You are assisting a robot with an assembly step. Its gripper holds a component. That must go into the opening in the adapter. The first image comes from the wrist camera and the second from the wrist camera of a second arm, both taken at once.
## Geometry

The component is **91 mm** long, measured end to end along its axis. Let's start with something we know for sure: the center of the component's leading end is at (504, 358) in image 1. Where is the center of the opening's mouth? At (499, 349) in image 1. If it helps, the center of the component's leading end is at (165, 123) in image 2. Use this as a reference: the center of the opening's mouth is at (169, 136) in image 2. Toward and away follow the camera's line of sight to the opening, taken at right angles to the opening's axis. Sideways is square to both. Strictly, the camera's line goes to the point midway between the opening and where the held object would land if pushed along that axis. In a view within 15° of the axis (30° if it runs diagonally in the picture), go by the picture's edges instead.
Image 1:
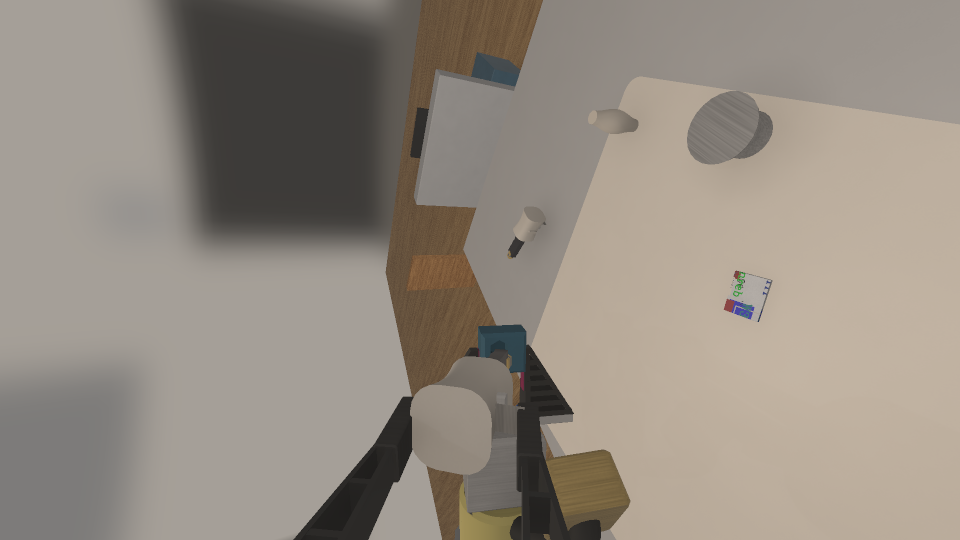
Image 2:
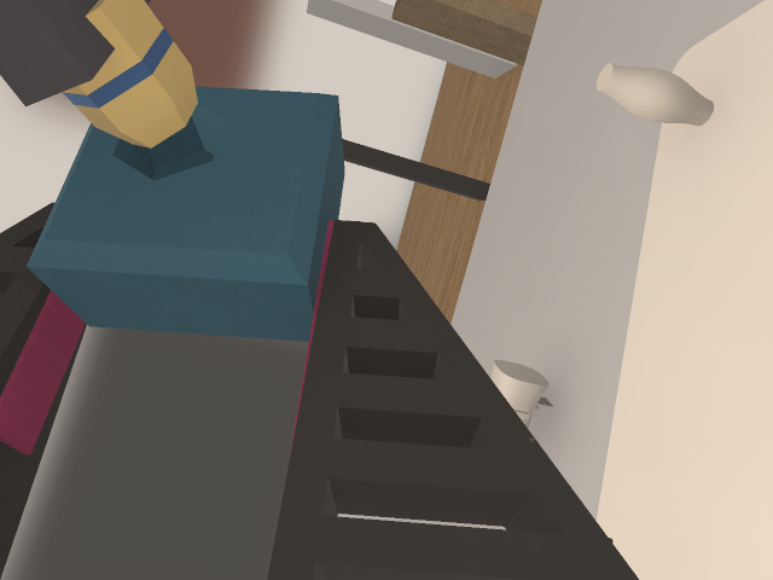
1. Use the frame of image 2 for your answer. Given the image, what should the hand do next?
Tilt the component's back end 15° right and 20° closer to the camera, pivoting on its tip. Move the component 4.1 mm farther from the camera. Then guide it straight in.
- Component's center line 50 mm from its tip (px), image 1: (481, 388)
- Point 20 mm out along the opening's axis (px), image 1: (506, 364)
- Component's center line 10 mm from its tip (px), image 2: (89, 31)
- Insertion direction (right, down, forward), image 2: [-0.01, 0.49, 0.87]
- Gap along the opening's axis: 5.4 mm
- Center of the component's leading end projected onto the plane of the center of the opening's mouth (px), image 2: (182, 160)
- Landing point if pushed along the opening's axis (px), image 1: (502, 355)
